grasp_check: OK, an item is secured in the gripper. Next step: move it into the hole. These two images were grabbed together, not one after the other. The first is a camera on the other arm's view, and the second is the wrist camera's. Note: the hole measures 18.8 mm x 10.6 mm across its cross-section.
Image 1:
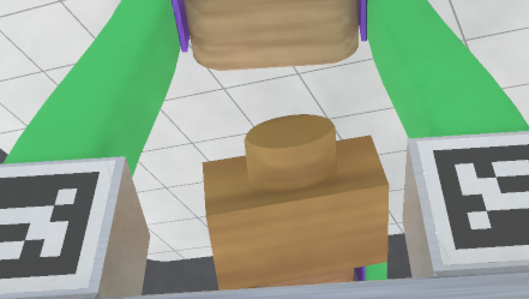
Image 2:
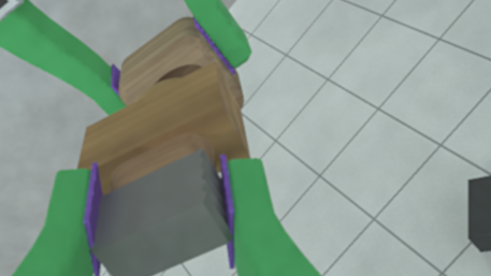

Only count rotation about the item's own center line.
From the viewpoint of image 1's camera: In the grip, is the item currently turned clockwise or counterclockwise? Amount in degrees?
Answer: Clockwise, 25°

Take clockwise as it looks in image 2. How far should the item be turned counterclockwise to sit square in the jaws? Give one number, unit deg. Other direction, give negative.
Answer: -25

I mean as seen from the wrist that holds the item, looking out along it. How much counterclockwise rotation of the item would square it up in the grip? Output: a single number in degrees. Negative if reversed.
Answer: -25

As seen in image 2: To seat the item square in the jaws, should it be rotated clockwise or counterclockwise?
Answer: Clockwise
